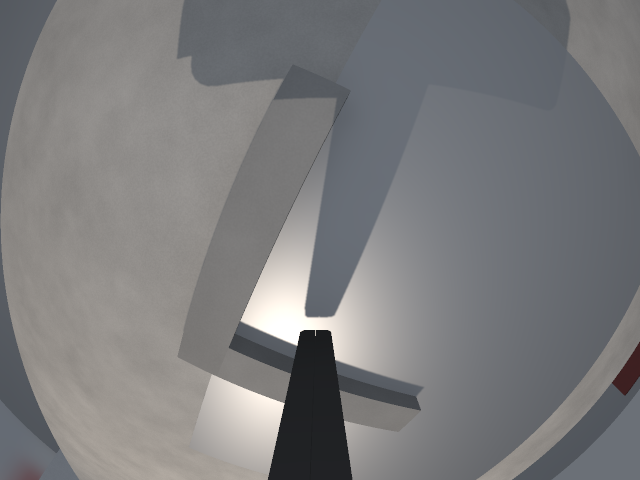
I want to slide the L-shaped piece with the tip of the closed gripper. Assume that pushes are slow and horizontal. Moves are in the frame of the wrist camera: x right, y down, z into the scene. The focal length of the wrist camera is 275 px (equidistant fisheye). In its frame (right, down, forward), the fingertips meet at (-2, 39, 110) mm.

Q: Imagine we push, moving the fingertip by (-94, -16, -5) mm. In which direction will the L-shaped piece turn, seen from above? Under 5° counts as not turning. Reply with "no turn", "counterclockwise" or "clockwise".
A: no turn

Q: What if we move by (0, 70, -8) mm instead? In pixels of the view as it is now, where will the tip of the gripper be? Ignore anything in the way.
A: (316, 463)

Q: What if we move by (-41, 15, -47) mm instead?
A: (179, 419)

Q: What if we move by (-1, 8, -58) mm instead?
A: (306, 438)
